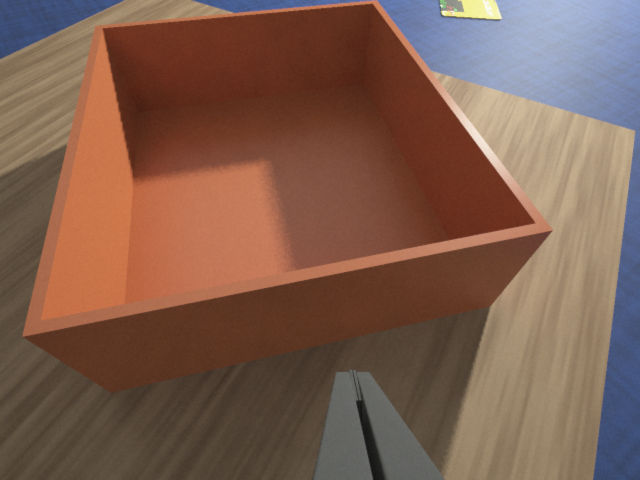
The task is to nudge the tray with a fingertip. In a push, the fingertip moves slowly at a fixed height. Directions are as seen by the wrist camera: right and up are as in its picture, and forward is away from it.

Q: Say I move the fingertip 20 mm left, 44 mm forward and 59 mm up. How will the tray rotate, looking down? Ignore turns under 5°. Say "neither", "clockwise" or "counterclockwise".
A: neither

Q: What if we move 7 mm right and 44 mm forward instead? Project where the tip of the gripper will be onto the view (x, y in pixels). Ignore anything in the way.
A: [360, 341]

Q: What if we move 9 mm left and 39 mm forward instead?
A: [318, 344]
